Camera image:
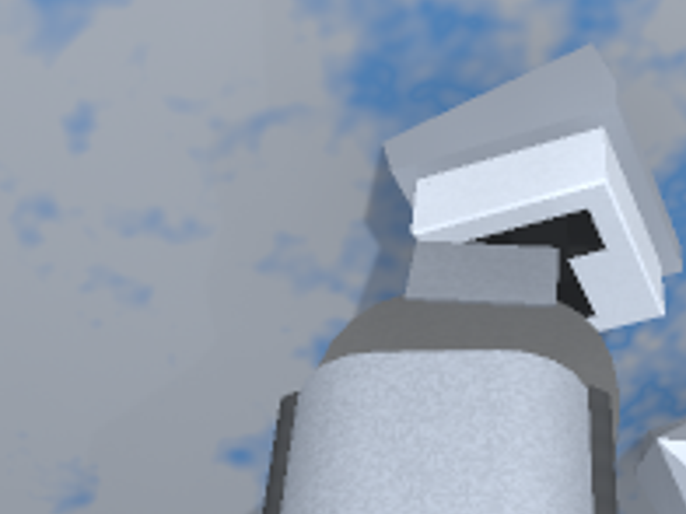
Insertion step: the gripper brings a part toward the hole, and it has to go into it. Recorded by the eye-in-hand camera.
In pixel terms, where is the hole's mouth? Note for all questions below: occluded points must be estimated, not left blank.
(542, 277)
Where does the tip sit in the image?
(487, 297)
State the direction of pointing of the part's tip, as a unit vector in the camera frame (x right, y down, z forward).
[0.00, -0.61, 0.79]
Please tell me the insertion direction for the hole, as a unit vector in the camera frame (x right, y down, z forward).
[-0.05, -0.71, 0.70]
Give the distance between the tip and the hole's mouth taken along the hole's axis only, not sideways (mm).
10.0 mm
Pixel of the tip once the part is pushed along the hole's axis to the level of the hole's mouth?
(490, 234)
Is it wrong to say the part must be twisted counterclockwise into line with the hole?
No
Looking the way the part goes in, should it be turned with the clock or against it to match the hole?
Against it
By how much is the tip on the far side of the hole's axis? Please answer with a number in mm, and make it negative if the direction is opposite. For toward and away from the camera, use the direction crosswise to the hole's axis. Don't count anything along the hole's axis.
-6.8
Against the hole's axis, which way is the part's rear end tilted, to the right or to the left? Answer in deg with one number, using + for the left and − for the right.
3
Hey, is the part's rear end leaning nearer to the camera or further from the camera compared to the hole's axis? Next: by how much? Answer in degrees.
Nearer, 8 deg
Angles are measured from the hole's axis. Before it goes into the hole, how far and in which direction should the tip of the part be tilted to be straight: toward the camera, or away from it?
8° toward the camera
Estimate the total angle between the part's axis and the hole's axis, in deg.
8 deg
